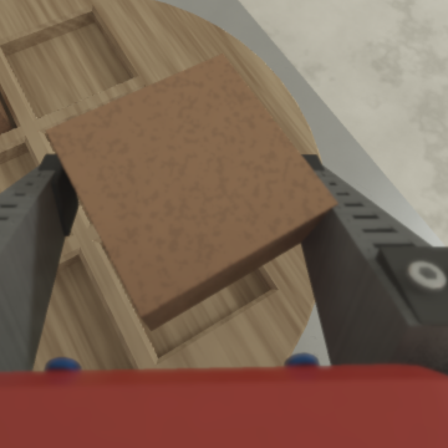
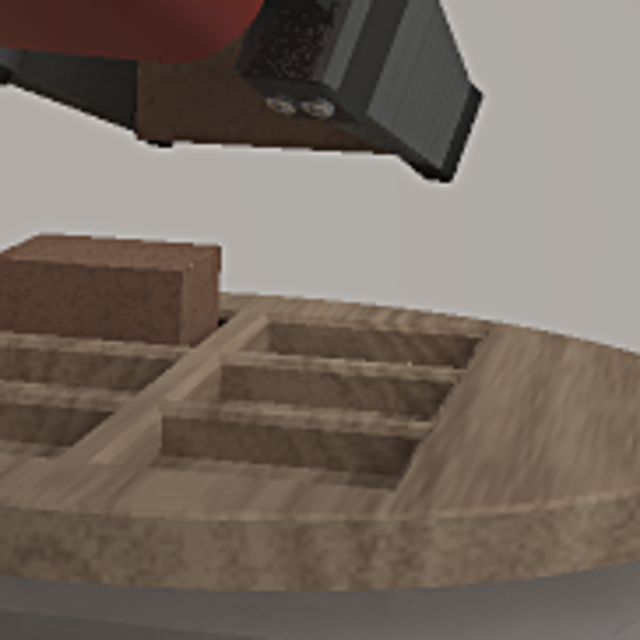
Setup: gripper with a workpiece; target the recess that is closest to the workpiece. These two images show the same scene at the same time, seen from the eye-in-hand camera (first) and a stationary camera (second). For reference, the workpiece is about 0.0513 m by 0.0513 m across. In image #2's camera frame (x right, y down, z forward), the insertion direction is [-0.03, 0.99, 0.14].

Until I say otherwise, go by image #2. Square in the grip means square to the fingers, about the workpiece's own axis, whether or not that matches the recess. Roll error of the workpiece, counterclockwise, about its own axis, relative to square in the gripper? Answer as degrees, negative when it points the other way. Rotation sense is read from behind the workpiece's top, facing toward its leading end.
29
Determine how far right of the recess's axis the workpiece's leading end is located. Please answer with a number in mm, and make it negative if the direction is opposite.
1
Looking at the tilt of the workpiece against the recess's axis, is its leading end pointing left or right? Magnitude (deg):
0 degrees
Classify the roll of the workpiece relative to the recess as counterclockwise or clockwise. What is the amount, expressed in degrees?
0 degrees
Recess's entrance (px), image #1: (184,264)
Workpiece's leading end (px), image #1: (186,211)
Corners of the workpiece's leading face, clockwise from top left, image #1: (74,182), (215,115), (304,241), (151,331)
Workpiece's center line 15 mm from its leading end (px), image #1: (187,190)
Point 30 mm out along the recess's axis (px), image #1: (184,245)
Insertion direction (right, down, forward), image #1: [-0.03, 0.40, 0.92]
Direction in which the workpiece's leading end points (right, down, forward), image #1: [-0.03, 0.40, 0.92]
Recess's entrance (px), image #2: (267,444)
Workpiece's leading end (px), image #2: (285,136)
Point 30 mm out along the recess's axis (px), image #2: (273,302)
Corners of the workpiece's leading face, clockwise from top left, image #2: (135,140), (188,119), (425,133), (394,155)
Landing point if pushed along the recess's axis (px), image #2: (271,444)
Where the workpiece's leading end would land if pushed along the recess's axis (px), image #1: (185,264)
